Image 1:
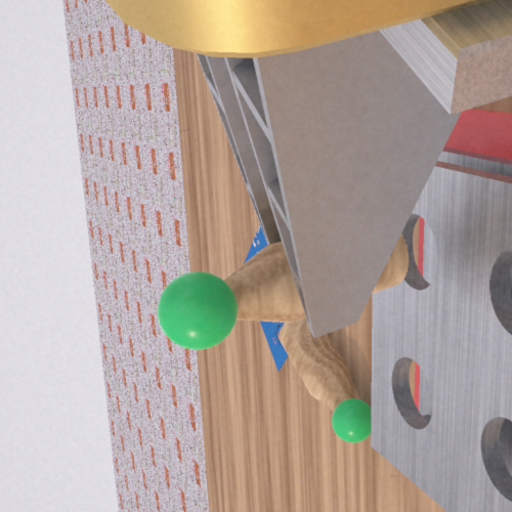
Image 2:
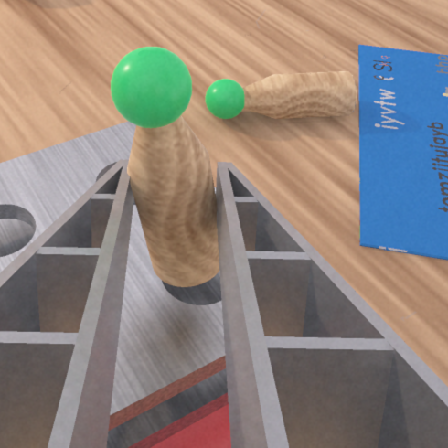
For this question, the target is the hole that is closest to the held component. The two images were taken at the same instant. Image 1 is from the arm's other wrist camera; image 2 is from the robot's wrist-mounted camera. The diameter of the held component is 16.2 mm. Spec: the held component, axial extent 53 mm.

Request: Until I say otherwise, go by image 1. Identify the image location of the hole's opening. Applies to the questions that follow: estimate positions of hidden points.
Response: (414, 251)
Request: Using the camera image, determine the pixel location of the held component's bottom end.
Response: (385, 249)
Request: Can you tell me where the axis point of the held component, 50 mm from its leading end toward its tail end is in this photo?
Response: (176, 317)
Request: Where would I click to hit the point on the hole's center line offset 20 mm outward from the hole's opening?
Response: (339, 263)
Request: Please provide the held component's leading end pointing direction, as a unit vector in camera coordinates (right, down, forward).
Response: [0.78, -0.26, 0.57]
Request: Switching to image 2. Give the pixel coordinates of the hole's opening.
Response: (199, 273)
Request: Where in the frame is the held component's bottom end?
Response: (188, 258)
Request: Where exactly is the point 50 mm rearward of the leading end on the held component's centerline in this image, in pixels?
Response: (147, 67)
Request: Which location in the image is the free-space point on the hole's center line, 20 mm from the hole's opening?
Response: (202, 213)
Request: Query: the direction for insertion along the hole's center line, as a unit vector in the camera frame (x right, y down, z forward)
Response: [-0.02, 0.79, 0.61]
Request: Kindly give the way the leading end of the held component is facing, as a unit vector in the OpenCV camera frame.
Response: [0.15, 0.79, 0.60]
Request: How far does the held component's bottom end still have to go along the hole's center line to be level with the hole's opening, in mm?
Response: 11.4 mm
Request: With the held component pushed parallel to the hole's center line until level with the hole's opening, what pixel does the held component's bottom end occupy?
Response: (187, 291)
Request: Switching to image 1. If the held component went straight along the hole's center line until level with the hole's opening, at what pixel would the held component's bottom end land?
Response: (427, 243)
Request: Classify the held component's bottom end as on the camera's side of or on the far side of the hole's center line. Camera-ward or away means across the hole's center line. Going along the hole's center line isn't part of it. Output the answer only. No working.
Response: Camera's side
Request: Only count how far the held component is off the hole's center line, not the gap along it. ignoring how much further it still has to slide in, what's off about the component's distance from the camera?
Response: it's too close
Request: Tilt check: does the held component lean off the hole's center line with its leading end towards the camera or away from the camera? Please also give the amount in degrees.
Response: Away, 6.6°
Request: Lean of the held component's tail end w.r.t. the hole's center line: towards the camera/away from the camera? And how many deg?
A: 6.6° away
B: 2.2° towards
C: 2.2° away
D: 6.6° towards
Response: D
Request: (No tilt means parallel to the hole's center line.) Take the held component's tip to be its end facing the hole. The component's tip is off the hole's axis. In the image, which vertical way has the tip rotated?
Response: Up
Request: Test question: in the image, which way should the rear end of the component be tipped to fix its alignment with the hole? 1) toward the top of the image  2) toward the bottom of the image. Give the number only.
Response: 1
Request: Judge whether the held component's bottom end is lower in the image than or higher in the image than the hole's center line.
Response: Higher
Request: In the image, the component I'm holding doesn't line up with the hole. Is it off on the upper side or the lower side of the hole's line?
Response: upper
